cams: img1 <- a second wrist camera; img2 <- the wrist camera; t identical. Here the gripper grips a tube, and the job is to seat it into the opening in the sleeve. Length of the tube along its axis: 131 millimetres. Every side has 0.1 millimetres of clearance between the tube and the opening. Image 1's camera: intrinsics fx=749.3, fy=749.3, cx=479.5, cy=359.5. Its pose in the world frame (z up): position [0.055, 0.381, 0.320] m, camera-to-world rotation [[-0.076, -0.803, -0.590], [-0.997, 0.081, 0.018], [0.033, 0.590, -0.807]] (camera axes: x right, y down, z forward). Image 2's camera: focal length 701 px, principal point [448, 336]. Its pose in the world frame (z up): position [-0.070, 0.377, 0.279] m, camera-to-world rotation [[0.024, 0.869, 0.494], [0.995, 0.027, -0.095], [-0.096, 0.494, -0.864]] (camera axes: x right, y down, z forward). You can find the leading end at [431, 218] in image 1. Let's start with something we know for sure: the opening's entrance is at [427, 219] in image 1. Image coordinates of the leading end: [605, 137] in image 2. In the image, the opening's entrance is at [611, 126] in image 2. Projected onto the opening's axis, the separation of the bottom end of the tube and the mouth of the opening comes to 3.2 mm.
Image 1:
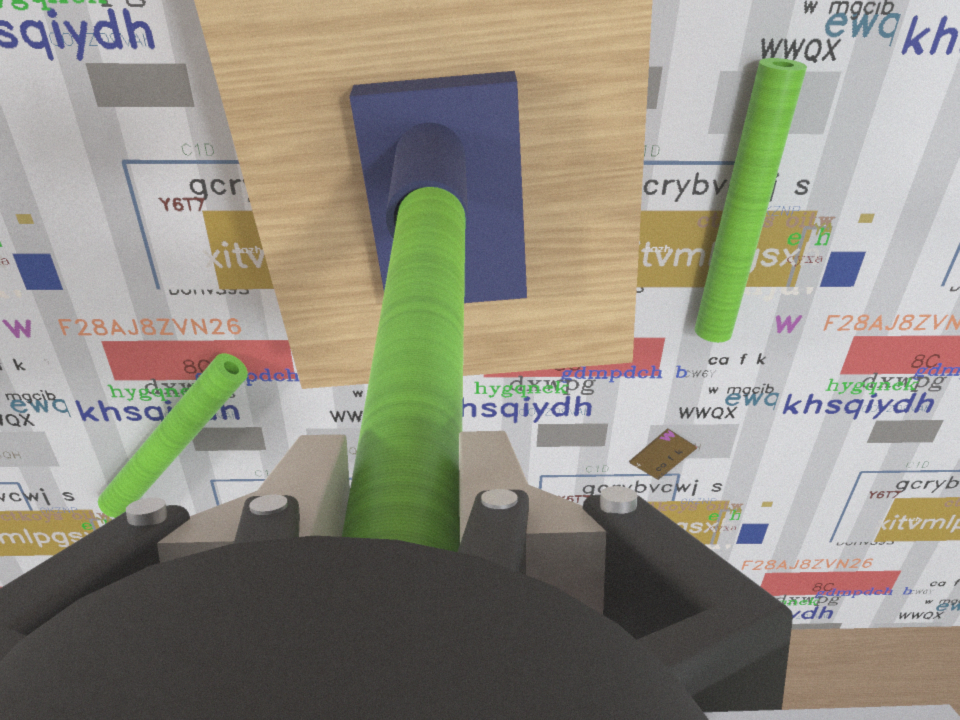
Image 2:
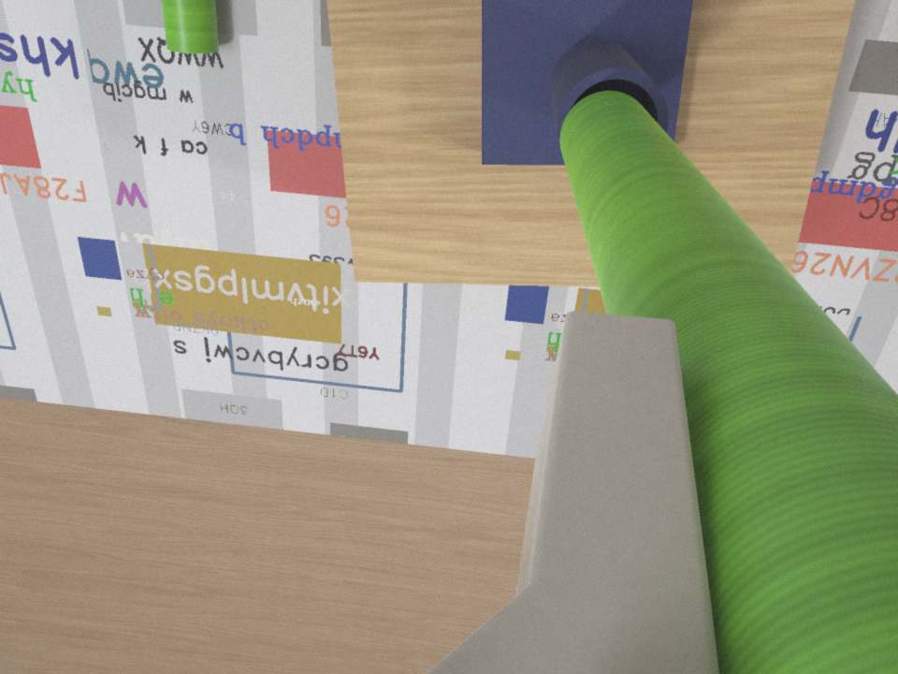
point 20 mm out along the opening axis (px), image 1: [425, 253]
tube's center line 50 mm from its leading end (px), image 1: [422, 321]
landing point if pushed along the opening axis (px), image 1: [431, 213]
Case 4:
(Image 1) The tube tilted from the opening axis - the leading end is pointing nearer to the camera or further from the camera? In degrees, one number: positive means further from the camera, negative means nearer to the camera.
-1
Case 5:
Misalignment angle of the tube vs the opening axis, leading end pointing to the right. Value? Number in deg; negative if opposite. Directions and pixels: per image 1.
1
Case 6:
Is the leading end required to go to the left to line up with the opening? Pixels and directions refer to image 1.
yes
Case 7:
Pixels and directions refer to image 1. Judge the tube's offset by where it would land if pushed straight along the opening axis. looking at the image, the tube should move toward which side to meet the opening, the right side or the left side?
the left side
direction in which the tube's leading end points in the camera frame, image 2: [0.07, -0.48, 0.87]
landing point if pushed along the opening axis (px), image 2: [603, 133]
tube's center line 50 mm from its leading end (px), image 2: [648, 218]
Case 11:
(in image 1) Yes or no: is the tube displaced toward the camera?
Yes
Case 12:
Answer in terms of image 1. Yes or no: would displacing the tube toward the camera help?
No
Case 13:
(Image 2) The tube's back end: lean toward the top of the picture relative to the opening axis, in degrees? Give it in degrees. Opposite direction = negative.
1
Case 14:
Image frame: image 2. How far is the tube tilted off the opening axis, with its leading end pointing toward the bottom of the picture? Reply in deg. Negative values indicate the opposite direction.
1
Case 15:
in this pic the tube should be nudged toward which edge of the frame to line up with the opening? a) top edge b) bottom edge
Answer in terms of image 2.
a
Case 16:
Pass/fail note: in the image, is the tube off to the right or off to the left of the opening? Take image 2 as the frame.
Off to the left
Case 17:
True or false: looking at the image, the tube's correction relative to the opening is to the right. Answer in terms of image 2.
True
